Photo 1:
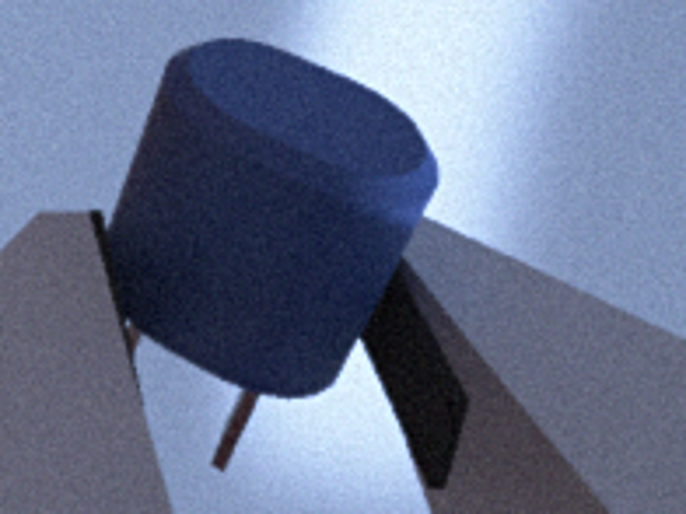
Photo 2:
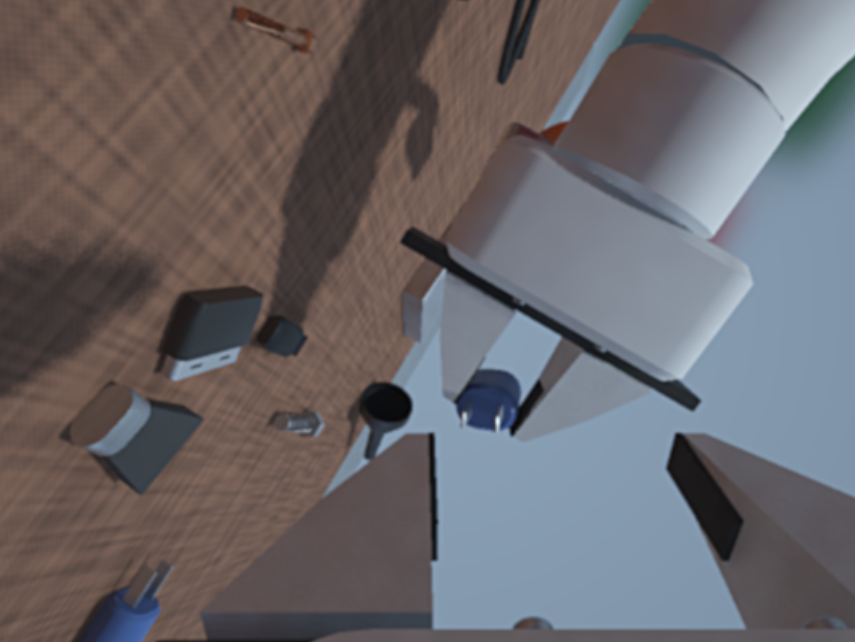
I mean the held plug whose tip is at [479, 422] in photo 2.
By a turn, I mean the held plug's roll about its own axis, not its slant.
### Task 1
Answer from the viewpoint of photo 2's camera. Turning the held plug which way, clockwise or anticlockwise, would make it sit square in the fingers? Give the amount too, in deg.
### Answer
29° clockwise
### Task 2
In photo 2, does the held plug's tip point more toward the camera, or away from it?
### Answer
Toward
